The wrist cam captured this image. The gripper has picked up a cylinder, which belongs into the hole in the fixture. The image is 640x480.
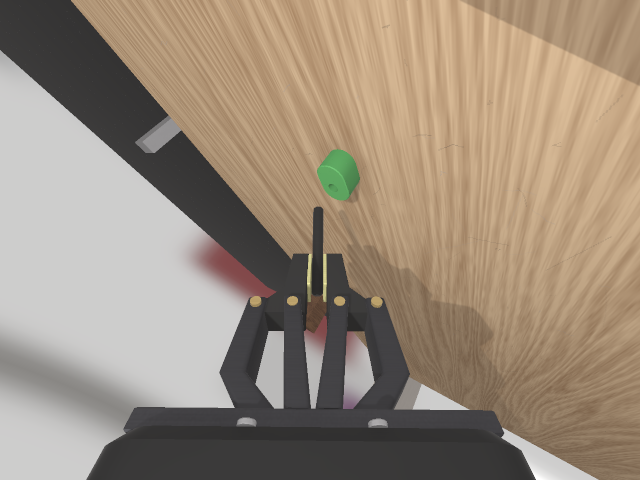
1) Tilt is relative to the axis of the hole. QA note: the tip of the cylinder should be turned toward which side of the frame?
Right
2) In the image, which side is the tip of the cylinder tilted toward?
Left
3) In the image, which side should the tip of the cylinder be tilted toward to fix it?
Right
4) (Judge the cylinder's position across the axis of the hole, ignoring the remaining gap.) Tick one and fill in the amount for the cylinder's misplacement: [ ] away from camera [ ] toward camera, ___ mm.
Away from camera, 4.1 mm
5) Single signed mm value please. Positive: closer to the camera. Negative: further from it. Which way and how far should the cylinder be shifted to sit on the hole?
4.1
